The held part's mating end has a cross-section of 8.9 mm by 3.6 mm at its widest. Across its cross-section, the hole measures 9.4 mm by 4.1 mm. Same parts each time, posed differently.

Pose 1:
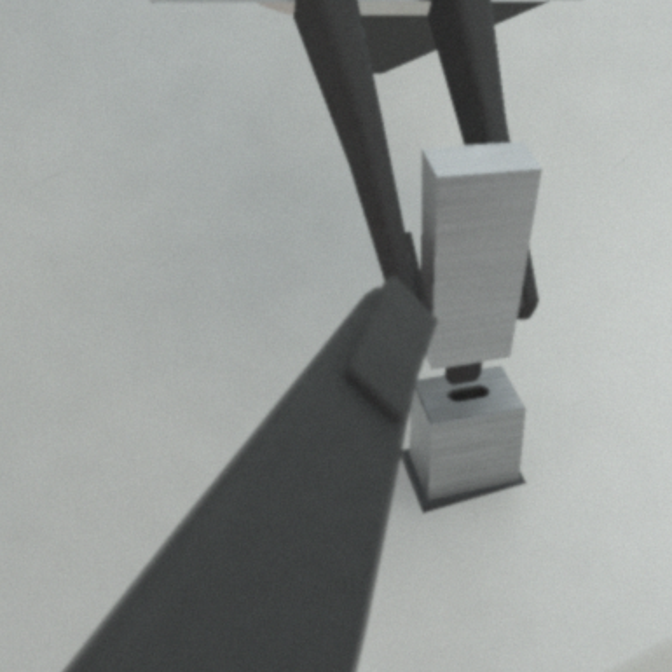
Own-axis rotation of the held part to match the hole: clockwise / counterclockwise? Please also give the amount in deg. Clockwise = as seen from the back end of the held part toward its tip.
0°

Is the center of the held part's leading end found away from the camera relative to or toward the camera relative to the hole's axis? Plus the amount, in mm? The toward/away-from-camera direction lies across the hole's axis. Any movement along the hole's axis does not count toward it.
Toward, 1.5 mm

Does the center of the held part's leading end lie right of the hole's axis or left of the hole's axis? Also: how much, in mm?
Left, 1.6 mm

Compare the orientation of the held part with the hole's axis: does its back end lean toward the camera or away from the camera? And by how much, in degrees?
Toward, 3°

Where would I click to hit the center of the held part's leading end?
[462, 379]

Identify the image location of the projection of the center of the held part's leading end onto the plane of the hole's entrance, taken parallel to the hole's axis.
[461, 397]

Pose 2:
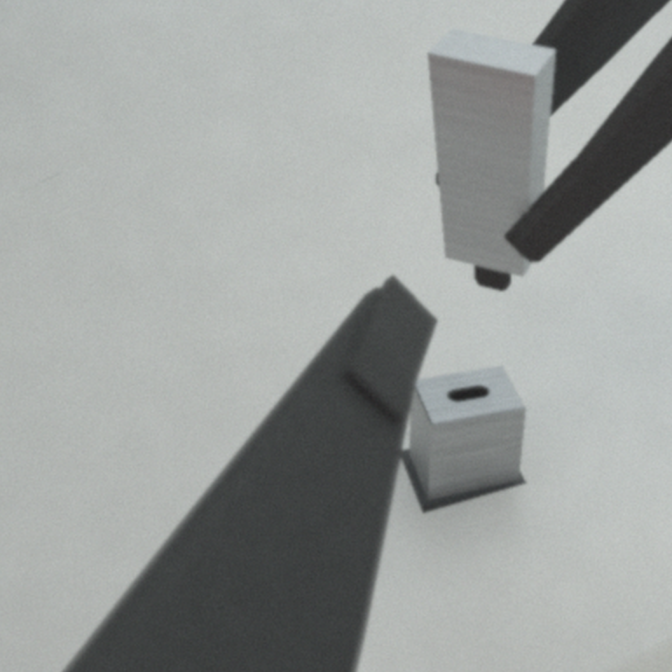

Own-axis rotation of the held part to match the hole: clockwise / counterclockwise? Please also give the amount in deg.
Counterclockwise, 40°

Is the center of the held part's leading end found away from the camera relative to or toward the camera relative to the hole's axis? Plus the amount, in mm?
Away, 3.4 mm

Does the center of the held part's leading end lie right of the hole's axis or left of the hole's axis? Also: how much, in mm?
Right, 3.8 mm

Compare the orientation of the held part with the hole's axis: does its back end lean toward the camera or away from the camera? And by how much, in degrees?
Toward, 7°

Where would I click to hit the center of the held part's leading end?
[492, 284]

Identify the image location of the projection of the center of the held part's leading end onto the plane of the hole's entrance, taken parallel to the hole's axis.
[484, 385]

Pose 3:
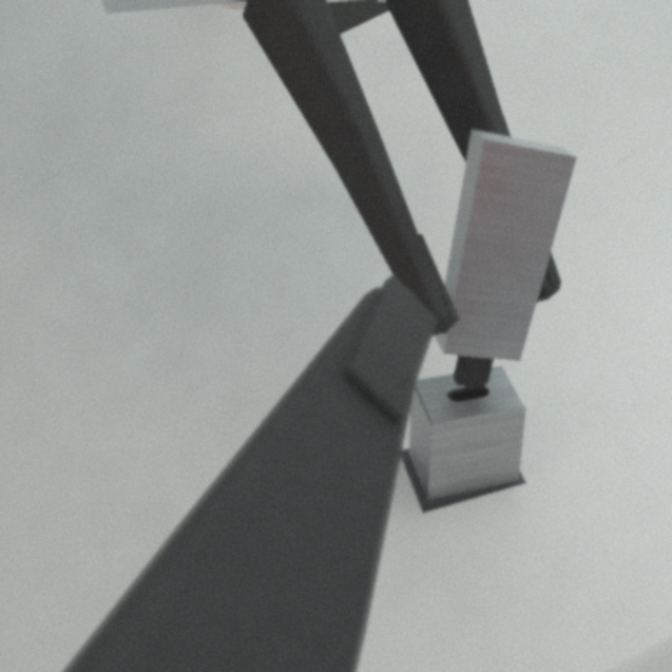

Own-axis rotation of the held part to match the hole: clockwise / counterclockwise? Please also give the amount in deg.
Counterclockwise, 6°

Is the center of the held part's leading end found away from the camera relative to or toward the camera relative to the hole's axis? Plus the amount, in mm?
Away, 0.1 mm

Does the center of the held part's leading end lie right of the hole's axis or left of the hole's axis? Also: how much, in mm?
Right, 0.2 mm

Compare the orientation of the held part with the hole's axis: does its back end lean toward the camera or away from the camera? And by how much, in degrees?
Away, 17°

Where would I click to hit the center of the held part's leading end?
[469, 384]

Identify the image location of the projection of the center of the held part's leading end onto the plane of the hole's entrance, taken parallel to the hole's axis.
[469, 393]

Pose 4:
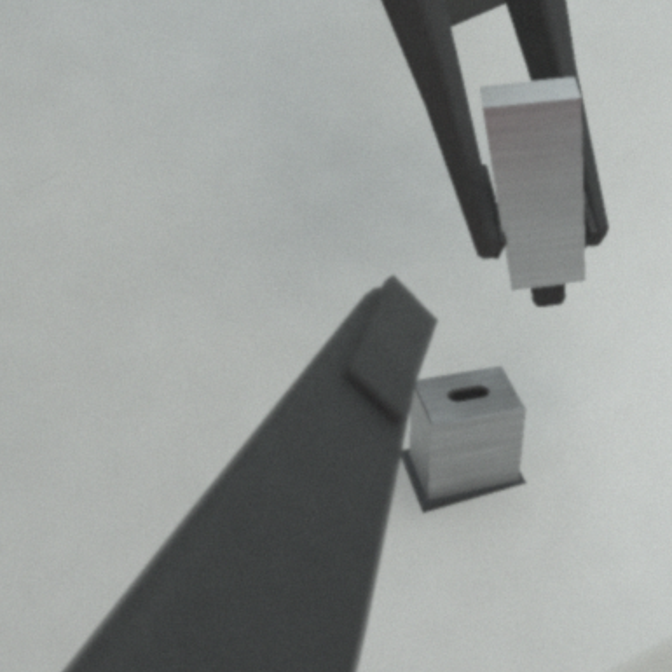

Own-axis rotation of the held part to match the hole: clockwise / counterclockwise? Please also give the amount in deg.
Counterclockwise, 15°

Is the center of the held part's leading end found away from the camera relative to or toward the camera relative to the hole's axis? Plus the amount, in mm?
Away, 26.2 mm

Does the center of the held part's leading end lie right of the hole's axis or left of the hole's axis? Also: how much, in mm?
Right, 18.1 mm

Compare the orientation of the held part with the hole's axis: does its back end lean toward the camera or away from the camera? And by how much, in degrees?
Toward, 3°

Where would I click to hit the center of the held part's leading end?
[549, 302]

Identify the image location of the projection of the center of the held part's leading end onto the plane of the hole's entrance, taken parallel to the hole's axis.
[545, 337]

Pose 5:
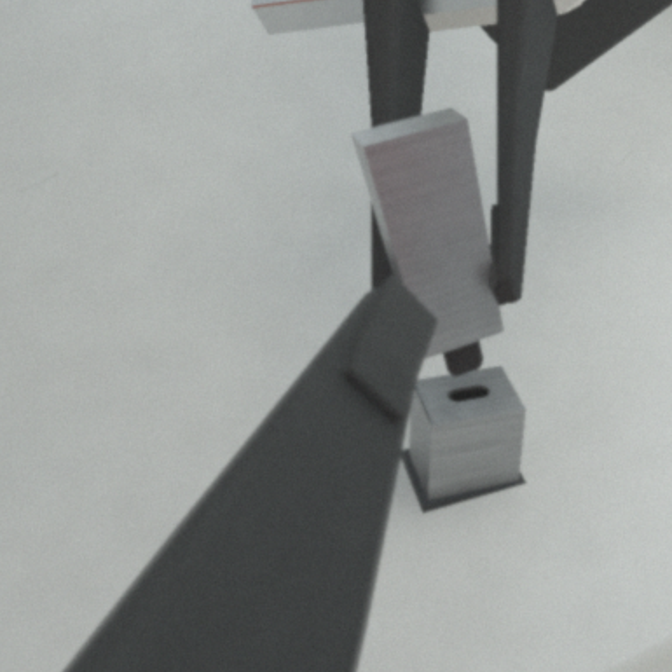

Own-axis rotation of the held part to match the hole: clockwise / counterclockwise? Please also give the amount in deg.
Clockwise, 1°

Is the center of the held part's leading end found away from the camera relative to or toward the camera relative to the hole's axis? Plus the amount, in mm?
Toward, 4.3 mm

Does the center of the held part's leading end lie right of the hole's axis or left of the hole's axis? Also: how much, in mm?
Left, 0.8 mm

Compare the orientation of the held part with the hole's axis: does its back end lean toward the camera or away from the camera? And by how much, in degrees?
Away, 7°

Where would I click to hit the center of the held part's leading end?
[466, 369]

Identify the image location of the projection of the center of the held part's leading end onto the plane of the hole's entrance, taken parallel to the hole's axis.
[464, 404]

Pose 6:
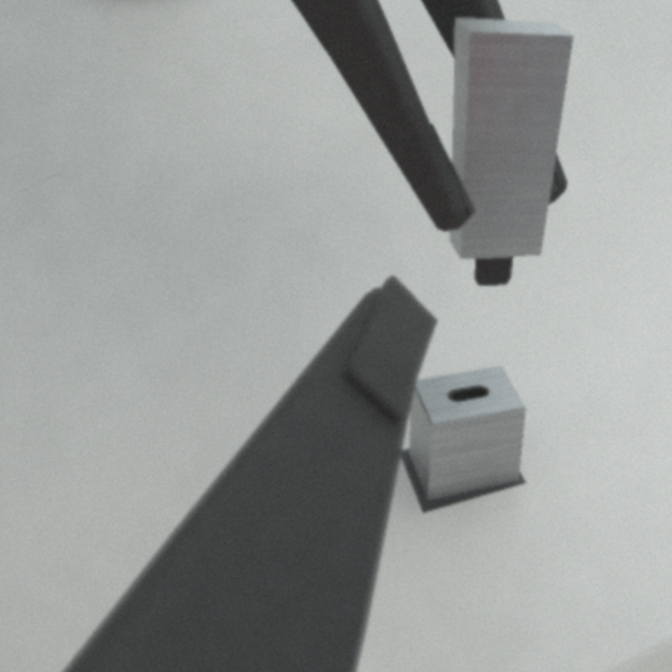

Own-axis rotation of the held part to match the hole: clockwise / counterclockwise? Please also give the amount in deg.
Counterclockwise, 2°

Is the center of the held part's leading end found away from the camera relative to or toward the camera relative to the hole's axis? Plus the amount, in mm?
Away, 3.5 mm

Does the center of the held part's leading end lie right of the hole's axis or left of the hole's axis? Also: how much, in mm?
Right, 3.8 mm

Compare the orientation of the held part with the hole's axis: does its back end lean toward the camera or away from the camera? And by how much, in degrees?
Away, 6°

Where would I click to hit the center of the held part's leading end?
[492, 283]

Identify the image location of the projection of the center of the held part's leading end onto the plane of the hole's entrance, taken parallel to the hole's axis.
[484, 385]

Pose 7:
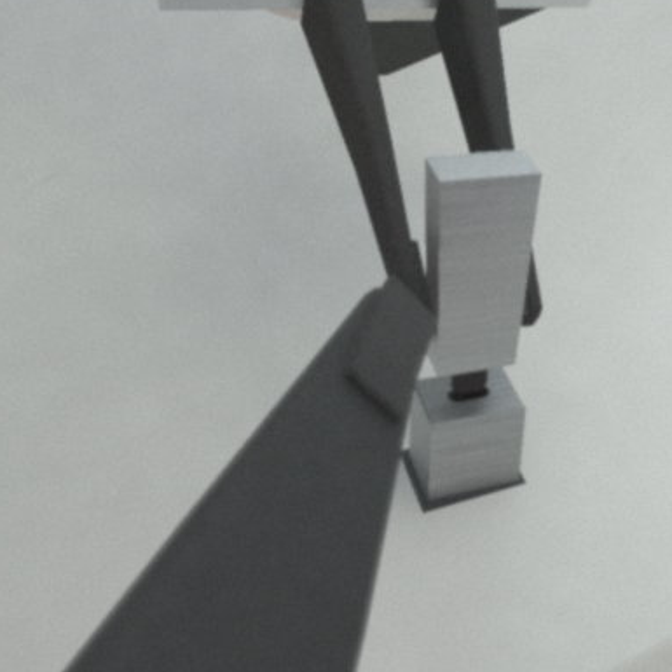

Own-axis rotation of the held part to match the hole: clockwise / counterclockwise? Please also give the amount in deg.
0°

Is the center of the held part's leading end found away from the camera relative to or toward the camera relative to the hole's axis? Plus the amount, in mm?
0.0 mm

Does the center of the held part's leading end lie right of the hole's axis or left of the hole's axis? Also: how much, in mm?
0.0 mm

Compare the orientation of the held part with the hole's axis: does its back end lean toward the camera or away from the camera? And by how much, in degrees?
0°

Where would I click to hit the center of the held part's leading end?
[468, 388]

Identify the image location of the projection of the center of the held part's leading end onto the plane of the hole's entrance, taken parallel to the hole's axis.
[468, 393]

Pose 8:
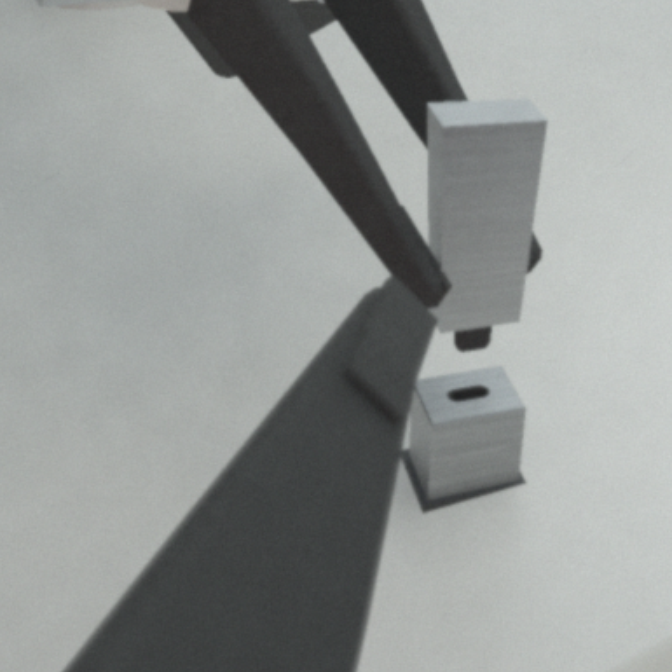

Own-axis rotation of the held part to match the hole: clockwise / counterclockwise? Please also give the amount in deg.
0°

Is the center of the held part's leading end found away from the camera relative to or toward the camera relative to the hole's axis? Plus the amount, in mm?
Toward, 0.1 mm

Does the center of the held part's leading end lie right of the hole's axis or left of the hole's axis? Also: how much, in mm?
Right, 0.1 mm

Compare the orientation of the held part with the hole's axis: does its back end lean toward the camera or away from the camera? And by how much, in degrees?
0°

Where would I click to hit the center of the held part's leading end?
[472, 347]

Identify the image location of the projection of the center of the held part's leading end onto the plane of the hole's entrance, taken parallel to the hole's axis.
[469, 393]
